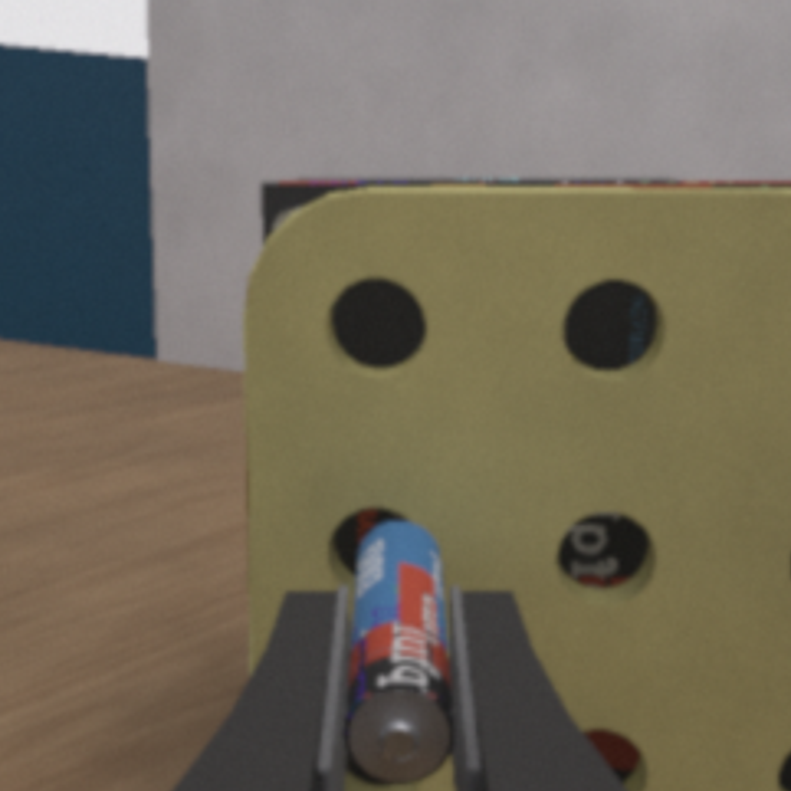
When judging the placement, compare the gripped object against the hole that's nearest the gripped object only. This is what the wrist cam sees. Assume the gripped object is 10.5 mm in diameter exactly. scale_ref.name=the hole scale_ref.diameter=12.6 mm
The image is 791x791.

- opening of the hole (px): [376, 554]
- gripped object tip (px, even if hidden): [399, 558]
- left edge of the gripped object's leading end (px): [360, 551]
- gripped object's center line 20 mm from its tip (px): [399, 626]
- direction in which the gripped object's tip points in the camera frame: [0.00, -0.25, 0.97]
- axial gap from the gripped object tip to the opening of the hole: 0.6 mm
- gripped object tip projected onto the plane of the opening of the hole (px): [399, 557]
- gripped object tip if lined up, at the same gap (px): [375, 555]
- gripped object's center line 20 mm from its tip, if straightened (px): [388, 614]
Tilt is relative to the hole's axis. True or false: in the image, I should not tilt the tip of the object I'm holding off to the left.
True
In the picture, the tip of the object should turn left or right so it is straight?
right
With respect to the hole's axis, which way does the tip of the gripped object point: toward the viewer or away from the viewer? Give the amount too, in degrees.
3.2° toward
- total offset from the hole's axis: 3.0 mm
